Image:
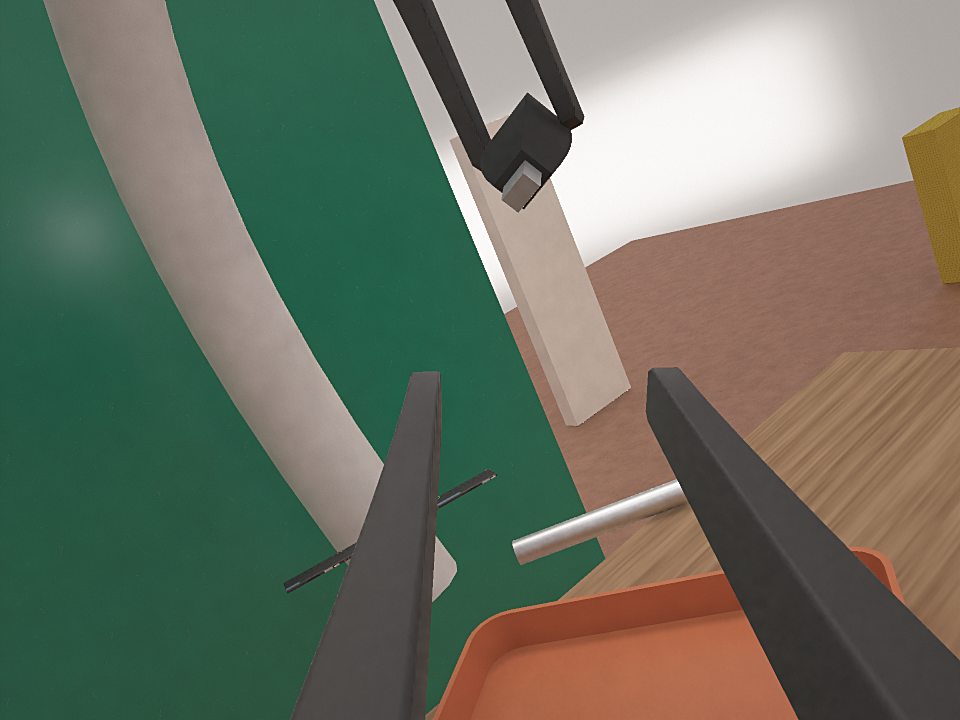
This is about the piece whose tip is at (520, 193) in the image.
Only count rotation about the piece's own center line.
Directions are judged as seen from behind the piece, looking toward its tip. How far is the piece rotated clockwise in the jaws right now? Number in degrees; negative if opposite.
22
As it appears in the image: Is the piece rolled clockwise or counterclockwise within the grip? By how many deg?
counterclockwise, 22°
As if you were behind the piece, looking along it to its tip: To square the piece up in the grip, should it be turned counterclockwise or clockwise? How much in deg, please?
counterclockwise, 22°
